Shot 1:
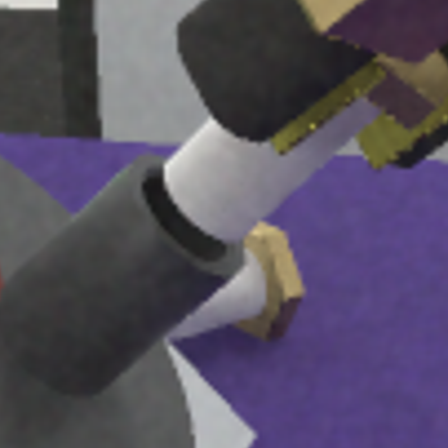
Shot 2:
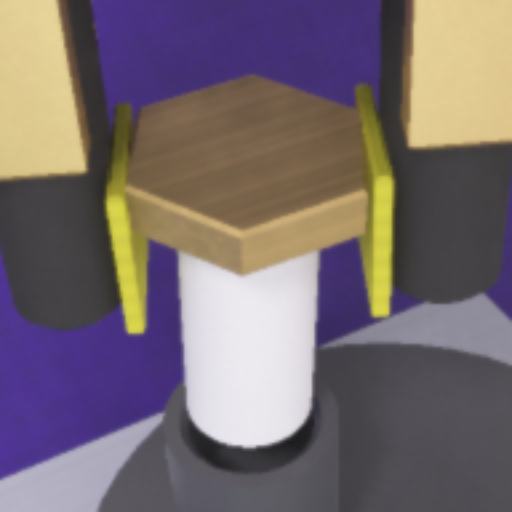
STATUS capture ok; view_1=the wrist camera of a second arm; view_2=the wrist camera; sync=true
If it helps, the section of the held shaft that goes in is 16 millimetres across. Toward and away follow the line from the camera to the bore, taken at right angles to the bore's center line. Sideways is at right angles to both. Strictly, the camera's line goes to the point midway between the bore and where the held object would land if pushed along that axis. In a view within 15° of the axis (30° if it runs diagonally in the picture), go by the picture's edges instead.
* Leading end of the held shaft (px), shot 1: (206, 199)
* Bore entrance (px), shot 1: (189, 214)
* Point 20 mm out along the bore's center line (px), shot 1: (281, 130)
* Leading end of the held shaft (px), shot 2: (248, 398)
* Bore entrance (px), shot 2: (250, 418)
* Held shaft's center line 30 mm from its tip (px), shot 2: (248, 215)
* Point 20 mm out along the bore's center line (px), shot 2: (241, 307)
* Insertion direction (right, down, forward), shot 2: [0.07, 0.67, 0.74]
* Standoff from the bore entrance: 3.8 mm
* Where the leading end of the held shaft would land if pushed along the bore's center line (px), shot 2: (250, 418)
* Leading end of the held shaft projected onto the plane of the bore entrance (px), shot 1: (189, 214)
